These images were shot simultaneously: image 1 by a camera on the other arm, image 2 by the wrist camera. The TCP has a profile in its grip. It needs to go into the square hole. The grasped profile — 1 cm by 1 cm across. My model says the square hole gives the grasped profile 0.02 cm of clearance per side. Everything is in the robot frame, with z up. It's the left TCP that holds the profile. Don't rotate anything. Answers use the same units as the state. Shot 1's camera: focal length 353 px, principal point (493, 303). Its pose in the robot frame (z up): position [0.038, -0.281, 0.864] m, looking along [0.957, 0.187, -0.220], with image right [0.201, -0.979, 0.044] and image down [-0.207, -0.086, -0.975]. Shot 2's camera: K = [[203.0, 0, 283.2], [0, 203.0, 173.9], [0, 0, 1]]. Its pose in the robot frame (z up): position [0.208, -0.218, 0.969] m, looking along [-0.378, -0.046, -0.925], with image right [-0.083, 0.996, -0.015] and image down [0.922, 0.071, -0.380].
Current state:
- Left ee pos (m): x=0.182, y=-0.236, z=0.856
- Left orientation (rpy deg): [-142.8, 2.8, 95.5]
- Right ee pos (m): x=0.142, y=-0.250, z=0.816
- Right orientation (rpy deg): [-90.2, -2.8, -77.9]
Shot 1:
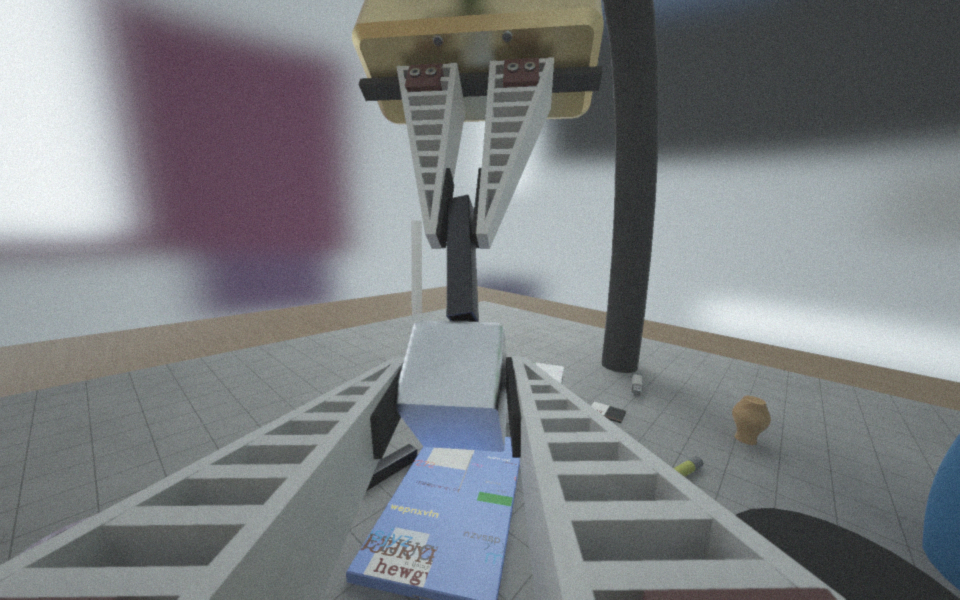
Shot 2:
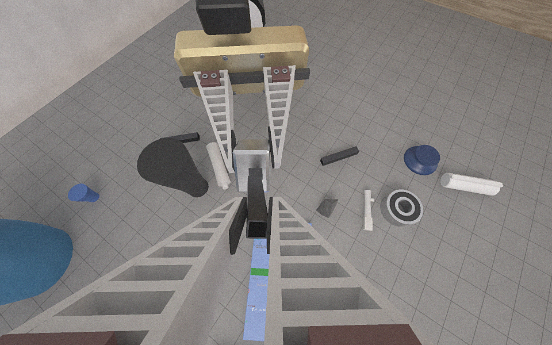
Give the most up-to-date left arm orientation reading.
[-142.8, 2.8, 95.5]
